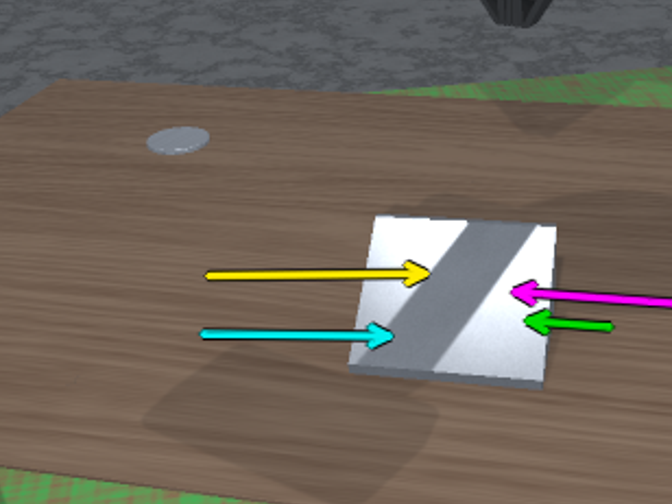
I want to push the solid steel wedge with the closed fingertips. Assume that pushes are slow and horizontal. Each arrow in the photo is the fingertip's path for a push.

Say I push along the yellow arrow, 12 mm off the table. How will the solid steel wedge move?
It slides, and turns clockwise by about 25° (seen from above).
